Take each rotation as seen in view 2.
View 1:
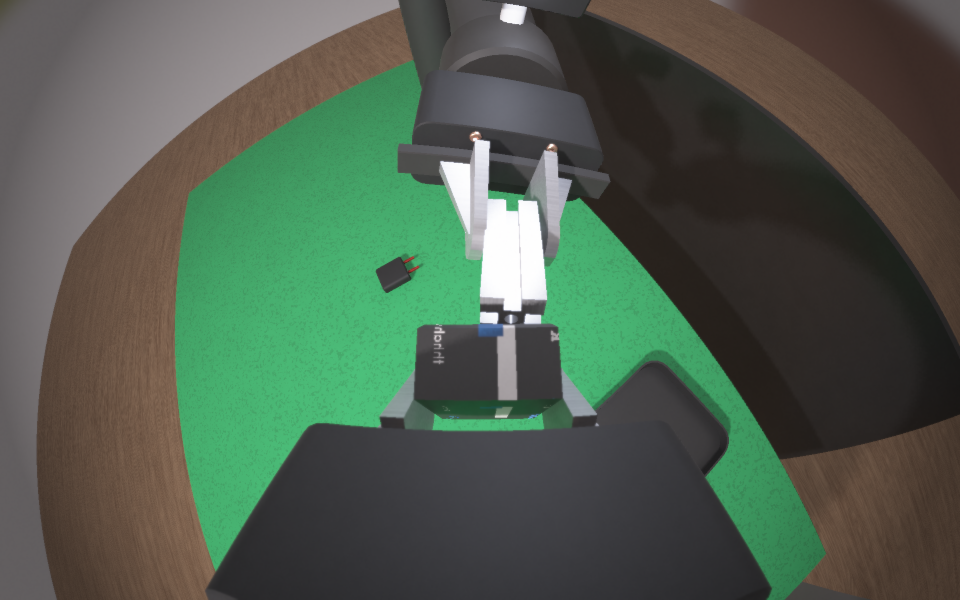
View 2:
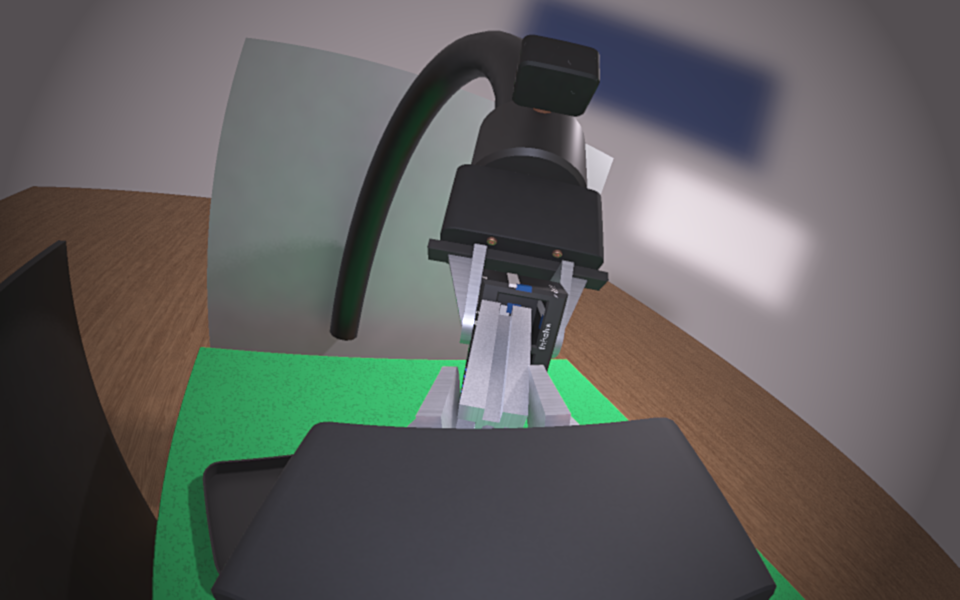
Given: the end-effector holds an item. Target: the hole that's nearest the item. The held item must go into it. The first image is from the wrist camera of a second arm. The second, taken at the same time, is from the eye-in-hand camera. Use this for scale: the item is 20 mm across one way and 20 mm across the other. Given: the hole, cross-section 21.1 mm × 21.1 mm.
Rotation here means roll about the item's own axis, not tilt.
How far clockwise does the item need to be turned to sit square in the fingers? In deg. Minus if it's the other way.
-9
